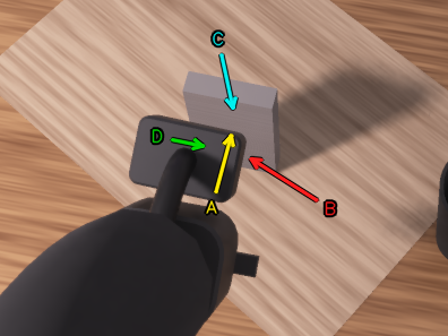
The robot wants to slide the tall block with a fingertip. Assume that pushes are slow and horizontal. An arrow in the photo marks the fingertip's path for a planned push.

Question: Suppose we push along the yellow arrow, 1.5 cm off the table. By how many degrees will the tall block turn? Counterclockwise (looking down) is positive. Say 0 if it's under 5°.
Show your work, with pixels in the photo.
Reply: The push goes from (216, 191) to (231, 135).
In the photo, it goes mostly up.
The center of mass is at (234, 125). Projected to the push's height, it's at (238, 150).
The push's line passes left of the center of mass.
Pushing up, left of the center of mass, turns it clockwise.
Answer: -38
